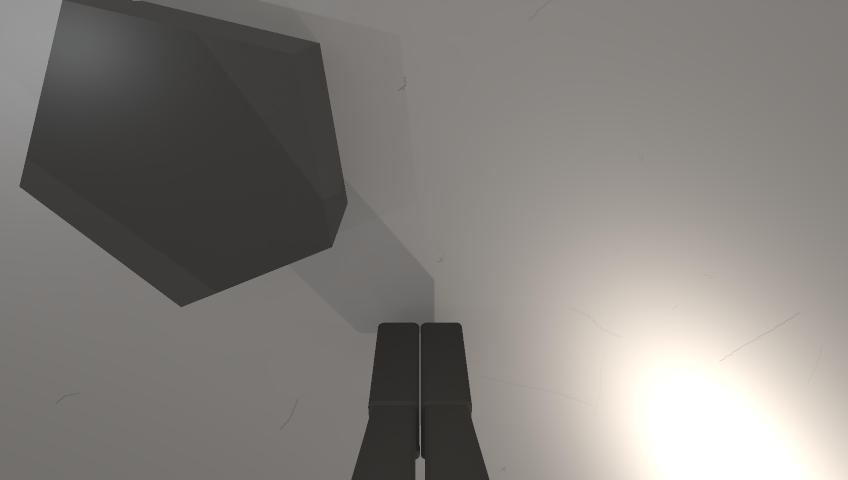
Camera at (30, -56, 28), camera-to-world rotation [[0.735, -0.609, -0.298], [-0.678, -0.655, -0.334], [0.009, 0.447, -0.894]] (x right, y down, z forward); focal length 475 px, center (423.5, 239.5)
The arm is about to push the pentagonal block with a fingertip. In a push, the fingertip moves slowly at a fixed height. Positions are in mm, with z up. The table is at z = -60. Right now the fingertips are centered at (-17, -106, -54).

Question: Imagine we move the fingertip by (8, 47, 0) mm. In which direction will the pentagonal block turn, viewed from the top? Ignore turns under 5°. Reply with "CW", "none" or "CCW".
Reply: CCW

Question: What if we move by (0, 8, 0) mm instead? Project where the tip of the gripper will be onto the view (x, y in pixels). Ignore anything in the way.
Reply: (395, 327)
